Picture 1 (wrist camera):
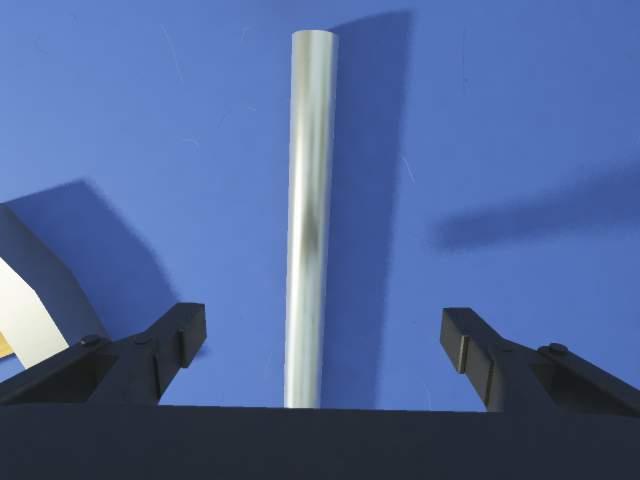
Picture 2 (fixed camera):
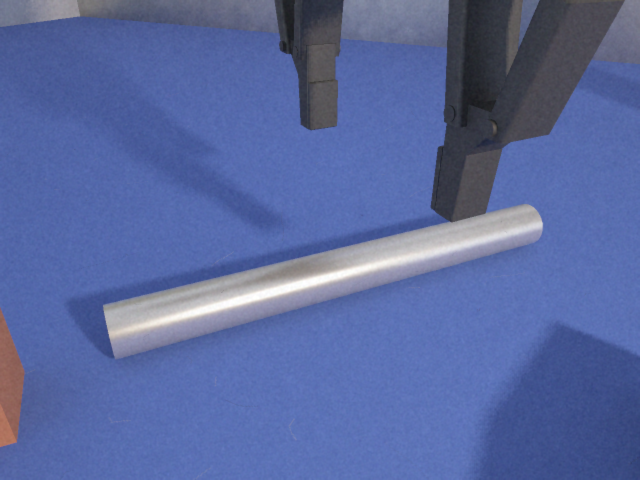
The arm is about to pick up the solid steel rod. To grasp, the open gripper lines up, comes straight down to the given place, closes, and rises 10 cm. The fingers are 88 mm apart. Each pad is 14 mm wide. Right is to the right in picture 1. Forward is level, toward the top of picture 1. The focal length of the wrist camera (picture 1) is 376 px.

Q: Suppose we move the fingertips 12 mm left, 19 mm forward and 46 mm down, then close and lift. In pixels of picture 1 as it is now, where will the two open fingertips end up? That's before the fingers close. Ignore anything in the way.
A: (208, 241) and (391, 244)

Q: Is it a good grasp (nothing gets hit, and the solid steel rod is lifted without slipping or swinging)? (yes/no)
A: yes
